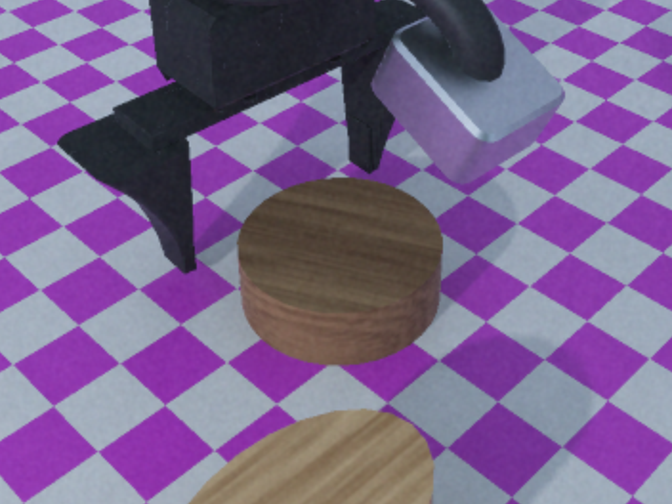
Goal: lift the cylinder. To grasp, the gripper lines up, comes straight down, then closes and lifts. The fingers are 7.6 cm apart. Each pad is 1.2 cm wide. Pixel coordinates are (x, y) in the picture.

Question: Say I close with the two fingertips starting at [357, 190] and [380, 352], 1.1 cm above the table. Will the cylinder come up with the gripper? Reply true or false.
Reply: true
